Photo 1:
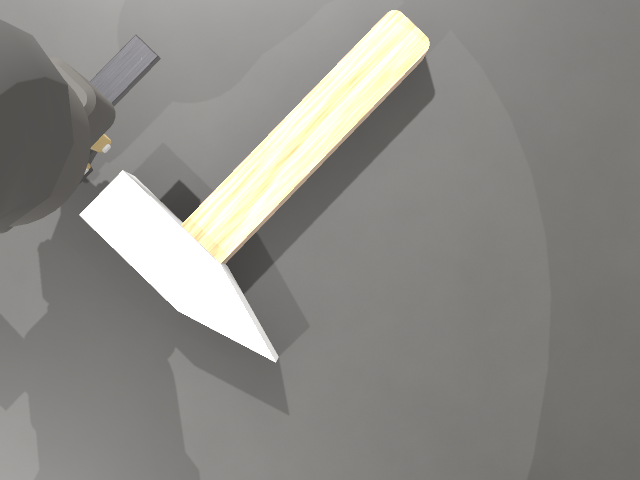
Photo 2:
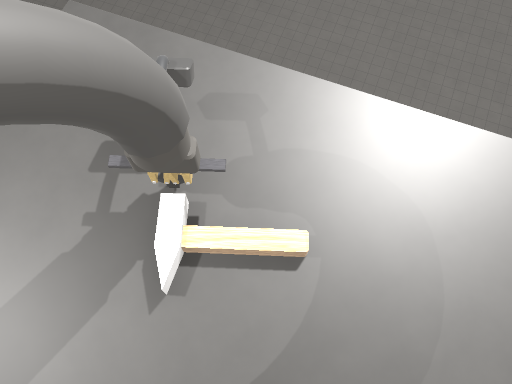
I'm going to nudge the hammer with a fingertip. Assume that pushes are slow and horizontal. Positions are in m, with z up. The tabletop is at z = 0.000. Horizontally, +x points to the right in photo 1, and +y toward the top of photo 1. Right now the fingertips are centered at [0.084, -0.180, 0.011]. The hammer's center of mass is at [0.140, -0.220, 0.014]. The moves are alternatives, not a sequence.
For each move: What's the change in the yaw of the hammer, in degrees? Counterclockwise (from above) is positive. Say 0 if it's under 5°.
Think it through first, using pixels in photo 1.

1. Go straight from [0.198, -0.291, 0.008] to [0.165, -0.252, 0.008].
Center of mass: [186, 251]
Path: [304, 395] to [237, 315]
Looking along the push, its line passes 0.002 m left of the center of mass.
That leaves almost no lever to turn it.
Answer: 0

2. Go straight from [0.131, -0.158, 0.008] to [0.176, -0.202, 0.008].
Center of mass: [186, 251]
Path: [170, 125] to [261, 213]
Looking along the push, its line passes 0.038 m left of the center of mass.
Pushing on the left turns it clockwise.
Answer: -33

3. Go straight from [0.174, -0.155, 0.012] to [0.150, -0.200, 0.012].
Center of mass: [186, 251]
Path: [255, 118] to [207, 209]
Looking along the push, its line passes 0.001 m right of the center of mass.
The fingertip meets that side 74° from head-on, so it slides along it, and the force ends up left of the center of mass.
That turns it clockwise.
Answer: -9

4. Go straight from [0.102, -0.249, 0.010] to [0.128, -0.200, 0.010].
Center of mass: [186, 251]
Path: [109, 309] to [162, 209]
Looking along the push, its line passes 0.020 m left of the center of mass.
Pushing on the left turns it clockwise.
Answer: -27
